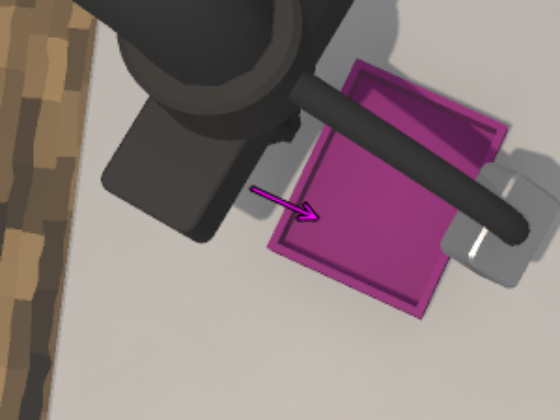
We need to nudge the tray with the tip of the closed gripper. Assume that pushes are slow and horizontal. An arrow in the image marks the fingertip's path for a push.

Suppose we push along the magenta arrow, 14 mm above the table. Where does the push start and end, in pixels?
From [252, 188] to [315, 217]

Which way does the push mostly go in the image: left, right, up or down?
right

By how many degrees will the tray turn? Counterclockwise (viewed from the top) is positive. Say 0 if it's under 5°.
14
